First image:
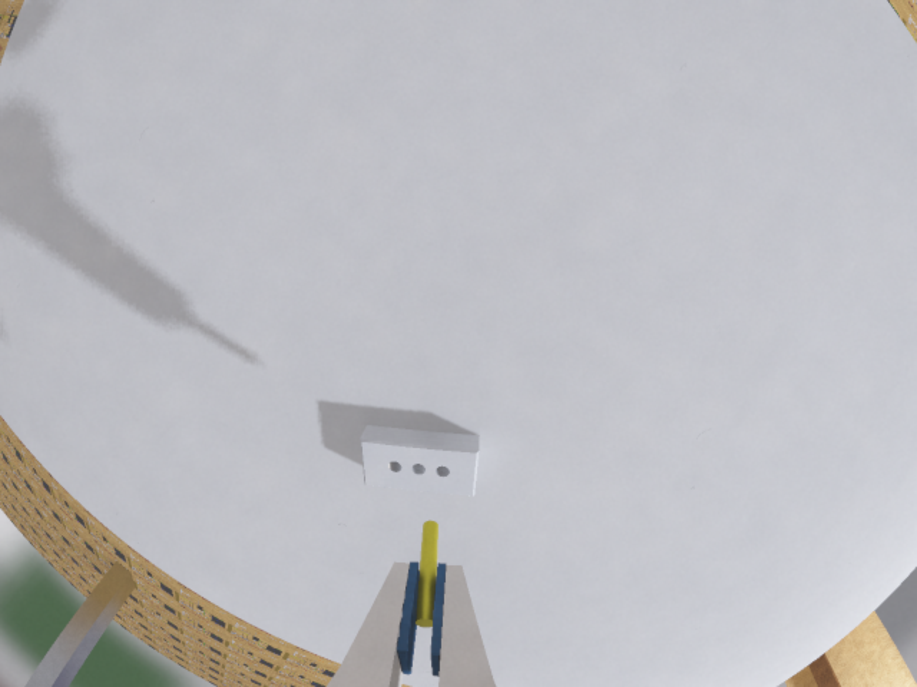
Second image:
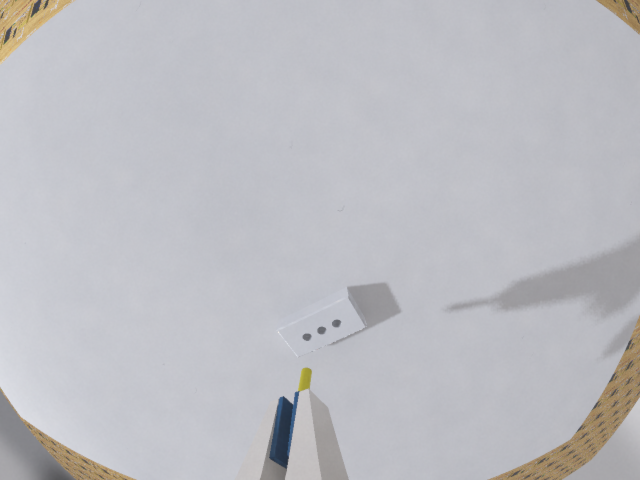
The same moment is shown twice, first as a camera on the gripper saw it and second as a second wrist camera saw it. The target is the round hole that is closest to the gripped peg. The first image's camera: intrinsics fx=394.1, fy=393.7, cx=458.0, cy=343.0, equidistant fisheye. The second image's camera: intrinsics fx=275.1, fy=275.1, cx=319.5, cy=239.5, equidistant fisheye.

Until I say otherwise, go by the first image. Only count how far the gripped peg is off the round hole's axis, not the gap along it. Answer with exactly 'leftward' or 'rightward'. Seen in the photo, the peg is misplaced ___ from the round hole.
leftward
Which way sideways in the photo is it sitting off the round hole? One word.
left
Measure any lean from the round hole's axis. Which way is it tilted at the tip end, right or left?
left
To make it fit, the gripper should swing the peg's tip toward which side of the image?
Right
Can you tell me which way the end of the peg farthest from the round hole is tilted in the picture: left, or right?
Right
